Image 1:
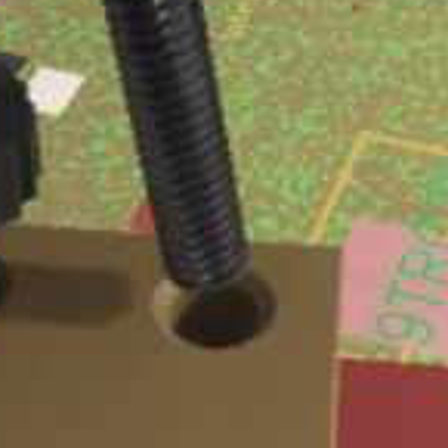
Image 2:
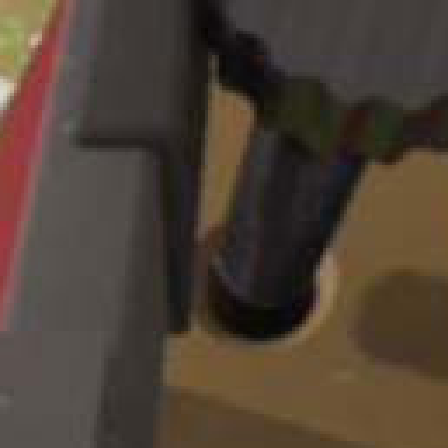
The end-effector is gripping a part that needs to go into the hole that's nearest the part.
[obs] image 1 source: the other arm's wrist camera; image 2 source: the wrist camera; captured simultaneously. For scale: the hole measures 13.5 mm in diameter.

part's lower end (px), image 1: [208, 267]
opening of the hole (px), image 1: [214, 304]
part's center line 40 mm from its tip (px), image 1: [153, 6]
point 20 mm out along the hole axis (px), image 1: [215, 193]
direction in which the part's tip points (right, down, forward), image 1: [0.12, 0.69, 0.71]
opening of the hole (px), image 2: [261, 278]
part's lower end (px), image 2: [266, 256]
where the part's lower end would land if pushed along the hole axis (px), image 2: [268, 281]
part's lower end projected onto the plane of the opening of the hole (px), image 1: [208, 303]
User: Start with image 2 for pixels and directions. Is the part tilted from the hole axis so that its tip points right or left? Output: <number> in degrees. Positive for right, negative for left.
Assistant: -8
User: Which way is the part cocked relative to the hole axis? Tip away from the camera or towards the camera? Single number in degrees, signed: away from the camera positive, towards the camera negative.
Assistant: +6
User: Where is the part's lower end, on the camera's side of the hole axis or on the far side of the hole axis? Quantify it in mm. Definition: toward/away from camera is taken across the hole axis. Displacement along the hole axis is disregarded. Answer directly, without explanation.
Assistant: camera's side, 0.4 mm
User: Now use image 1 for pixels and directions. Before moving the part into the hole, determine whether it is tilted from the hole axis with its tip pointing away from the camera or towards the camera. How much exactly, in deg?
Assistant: towards, 4°
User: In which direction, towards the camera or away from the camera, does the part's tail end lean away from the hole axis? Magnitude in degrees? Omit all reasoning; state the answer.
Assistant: away, 4°
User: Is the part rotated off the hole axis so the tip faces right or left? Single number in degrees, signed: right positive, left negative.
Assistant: +10
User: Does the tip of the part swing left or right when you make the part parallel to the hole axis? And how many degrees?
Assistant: left, 10°
